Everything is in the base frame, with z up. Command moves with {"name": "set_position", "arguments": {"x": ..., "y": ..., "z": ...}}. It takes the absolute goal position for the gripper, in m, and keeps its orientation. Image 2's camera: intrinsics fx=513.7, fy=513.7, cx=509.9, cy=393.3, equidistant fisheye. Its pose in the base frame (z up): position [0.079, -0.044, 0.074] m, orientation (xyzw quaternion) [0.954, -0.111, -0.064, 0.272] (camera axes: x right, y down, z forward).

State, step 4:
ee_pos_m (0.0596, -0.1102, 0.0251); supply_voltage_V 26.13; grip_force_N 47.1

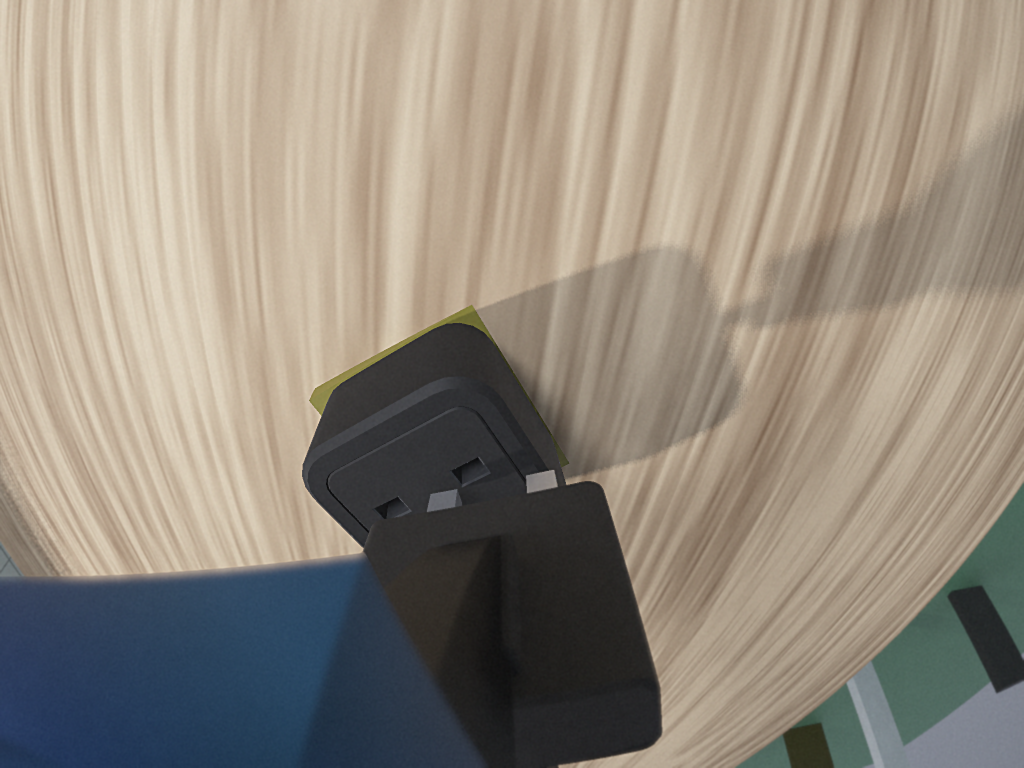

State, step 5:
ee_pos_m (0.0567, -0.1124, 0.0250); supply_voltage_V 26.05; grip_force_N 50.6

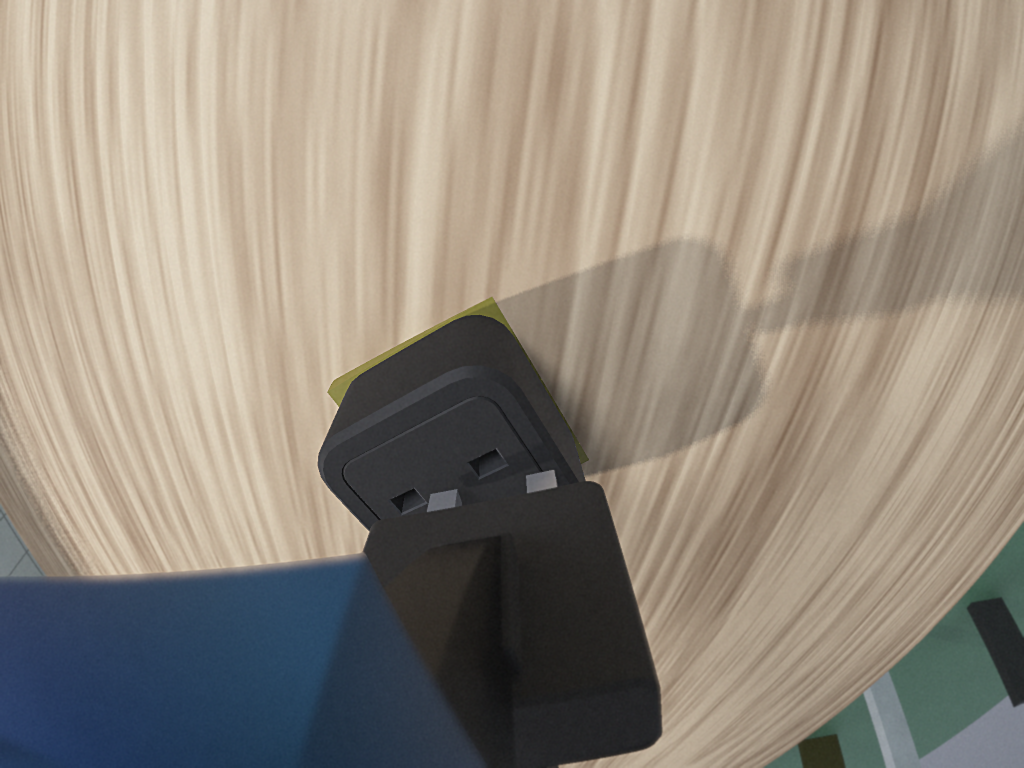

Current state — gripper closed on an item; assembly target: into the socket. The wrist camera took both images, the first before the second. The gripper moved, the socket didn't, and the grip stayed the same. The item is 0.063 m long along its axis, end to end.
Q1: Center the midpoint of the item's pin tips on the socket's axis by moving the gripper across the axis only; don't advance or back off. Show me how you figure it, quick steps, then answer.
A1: Now at (0.0567, -0.1124, 0.0250)
Move by (-0.0106, 0.0020, 0.0013)
x: 0.0567 - 0.0106 = 0.0461
y: -0.1124 + 0.0020 = -0.1104
z: 0.0250 + 0.0013 = 0.0263
Final answer: {"name": "set_position", "arguments": {"x": 0.0461, "y": -0.1104, "z": 0.0263}}

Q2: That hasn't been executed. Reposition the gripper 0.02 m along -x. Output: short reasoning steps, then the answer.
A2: Now at (0.0567, -0.1124, 0.0250)
Move by (-0.0200, 0.0000, 0.0000)
x: 0.0567 - 0.0200 = 0.0367
y: -0.1124 + 0.0000 = -0.1124
z: 0.0250 + 0.0000 = 0.0250
Final answer: {"name": "set_position", "arguments": {"x": 0.0367, "y": -0.1124, "z": 0.0250}}

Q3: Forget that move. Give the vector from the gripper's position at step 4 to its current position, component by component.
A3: (-0.0029, -0.0022, -0.0001)
